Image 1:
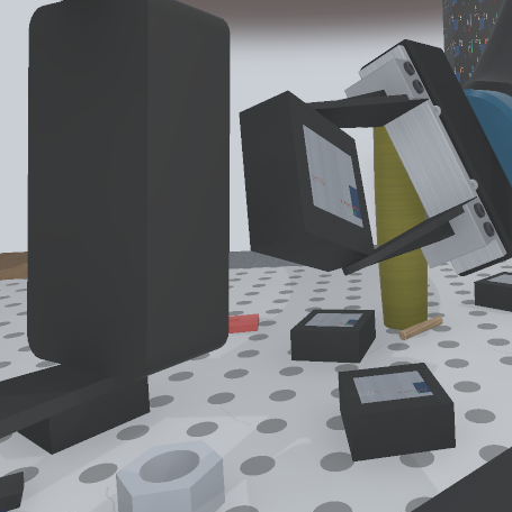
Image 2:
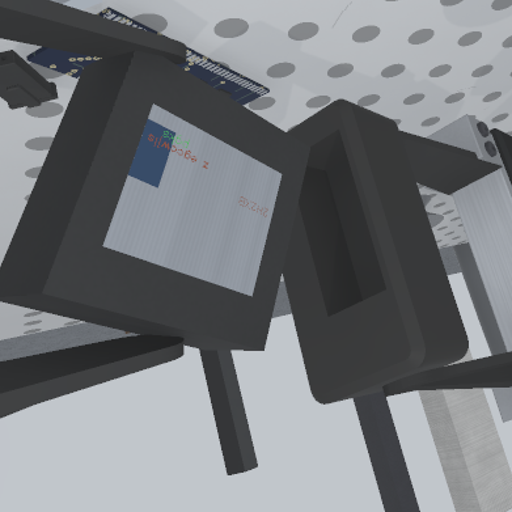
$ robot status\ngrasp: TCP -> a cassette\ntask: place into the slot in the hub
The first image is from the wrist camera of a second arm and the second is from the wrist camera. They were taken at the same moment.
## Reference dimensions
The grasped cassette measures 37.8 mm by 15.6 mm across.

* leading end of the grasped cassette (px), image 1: (269, 167)
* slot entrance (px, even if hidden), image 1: (191, 203)
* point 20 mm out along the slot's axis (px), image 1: (255, 201)
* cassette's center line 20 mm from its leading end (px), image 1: (314, 189)
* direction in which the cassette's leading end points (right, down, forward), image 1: [-0.45, -0.28, -0.85]
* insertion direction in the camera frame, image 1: [-0.46, 0.00, -0.89]
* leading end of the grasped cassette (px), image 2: (259, 246)
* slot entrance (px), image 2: (333, 220)
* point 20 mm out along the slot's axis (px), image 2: (266, 210)
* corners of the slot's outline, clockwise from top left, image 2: (287, 161), (339, 128), (386, 289), (328, 317)
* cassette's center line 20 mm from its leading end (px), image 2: (163, 205)
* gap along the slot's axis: 24.7 mm
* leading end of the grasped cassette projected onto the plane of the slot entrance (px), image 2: (344, 253)
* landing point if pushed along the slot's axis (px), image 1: (193, 164)

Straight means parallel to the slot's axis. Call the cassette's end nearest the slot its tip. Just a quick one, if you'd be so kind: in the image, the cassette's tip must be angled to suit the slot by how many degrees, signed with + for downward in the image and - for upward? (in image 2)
-14.4°

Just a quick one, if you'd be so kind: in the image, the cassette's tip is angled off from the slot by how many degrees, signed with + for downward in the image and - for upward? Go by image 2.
+14.4°

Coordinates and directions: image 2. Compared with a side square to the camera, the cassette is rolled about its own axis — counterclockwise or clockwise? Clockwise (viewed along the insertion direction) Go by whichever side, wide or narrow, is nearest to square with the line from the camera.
counterclockwise

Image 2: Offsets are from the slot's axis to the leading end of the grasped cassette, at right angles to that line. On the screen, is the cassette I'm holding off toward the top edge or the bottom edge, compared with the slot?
bottom

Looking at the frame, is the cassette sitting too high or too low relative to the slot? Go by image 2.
Too low

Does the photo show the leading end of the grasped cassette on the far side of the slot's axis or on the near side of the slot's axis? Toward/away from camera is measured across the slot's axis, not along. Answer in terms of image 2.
near side

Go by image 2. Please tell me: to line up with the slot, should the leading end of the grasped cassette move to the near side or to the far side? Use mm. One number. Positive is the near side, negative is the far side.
-4.4

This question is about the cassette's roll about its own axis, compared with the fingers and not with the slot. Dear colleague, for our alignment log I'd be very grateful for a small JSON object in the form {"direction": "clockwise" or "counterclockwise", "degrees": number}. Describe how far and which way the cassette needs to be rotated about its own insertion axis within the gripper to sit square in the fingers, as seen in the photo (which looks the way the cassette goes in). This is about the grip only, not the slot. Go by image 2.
{"direction": "clockwise", "degrees": 7.7}

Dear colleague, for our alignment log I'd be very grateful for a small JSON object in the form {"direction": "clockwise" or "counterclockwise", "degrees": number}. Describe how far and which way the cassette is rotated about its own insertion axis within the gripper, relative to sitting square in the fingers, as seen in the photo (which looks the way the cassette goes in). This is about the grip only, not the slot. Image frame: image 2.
{"direction": "counterclockwise", "degrees": 7.7}

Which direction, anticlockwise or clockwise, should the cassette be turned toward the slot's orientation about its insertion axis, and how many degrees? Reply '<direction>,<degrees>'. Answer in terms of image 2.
anticlockwise,19.2

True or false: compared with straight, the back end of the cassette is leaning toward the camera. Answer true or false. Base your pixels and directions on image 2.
false

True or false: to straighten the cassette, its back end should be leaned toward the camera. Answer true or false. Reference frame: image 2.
true
